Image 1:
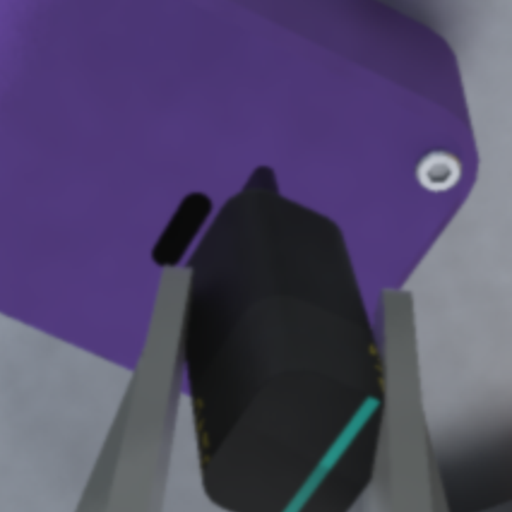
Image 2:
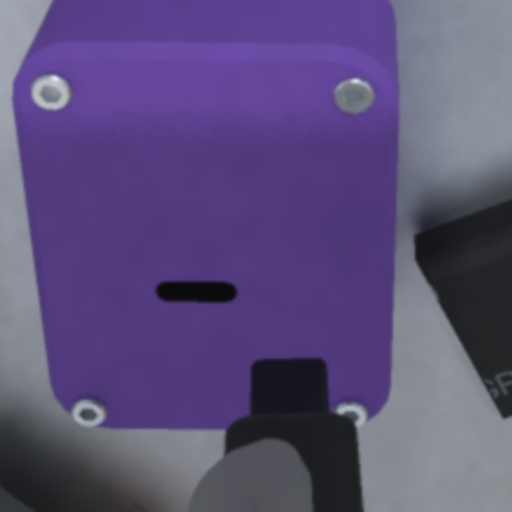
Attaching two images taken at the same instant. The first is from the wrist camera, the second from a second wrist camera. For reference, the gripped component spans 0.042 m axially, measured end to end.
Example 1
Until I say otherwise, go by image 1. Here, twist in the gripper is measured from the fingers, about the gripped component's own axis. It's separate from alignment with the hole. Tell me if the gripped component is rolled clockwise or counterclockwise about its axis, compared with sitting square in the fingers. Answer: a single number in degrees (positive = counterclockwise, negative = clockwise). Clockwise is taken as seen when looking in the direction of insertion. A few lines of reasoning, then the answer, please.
Across its leading end, its midline runs from [236, 197] to [254, 205]
Square in the fingers, that would run from [235, 201] to [255, 201]
So it's rolled about 25° clockwise
=> -25
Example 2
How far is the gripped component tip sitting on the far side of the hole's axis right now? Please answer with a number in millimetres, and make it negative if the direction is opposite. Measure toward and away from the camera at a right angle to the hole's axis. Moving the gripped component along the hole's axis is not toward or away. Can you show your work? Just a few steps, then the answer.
Image 1: leading end at [245, 201], hole at [181, 230]
Image 2: leading end at [288, 364], hole at [196, 291]
Let g be the gap along the axis, d the offset away from image 1's camera, and s the offset to the right in image 1
s ≈ 6.6 mm
In image 1 it looks -3.2 mm out along the axis: 0.52 g + 0.85 d - 0.03 s = -3.2
In image 2 it looks 12.5 mm across the axis (right is positive): -0.79 d + 0.61 s = 12.5
Solving: g = 11.8 mm, d = -10.7 mm
=> -10.7
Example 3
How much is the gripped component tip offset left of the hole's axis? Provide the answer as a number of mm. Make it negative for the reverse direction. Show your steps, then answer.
Leading end at [245, 201], hole at [181, 230]
Gap along the axis ≈ 11.7 mm
Pushed straight in, it lands at [245, 145]
Its miss has a component of 61.3 px right
Scale that way ≈ 9.28 px/mm
Offset = 61.3 / 9.28 = 6.6 mm
=> -6.6
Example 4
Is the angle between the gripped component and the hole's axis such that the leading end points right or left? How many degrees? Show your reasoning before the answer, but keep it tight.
Leading end at [245, 201]
30 mm back along its center line: [282, 370]
If it were straight, that would be at [244, 379]
The difference has a component of 36.7 px right
At about 11.69 px/mm, that's 36.7 / 11.69 = 3.1 mm
Its tail end leans asin(3.1 / 30) = 6° that way, so its leading end points left
=> 6° left
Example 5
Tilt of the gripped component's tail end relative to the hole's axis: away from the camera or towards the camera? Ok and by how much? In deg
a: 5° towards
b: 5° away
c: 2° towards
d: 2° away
c
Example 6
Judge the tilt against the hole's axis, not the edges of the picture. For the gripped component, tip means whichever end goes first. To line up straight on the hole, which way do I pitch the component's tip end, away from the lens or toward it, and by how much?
Toward the lens, 2°
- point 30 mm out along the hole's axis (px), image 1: [171, 394]
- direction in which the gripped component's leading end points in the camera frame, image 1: [-0.03, -0.59, 0.81]
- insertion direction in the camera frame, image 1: [0.08, -0.61, 0.79]
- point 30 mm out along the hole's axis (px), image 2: [161, 478]
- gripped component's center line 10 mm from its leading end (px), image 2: [290, 432]
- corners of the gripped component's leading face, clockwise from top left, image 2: [252, 359], [324, 357], [324, 369], [252, 371]
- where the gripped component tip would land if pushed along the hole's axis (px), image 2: [294, 299]
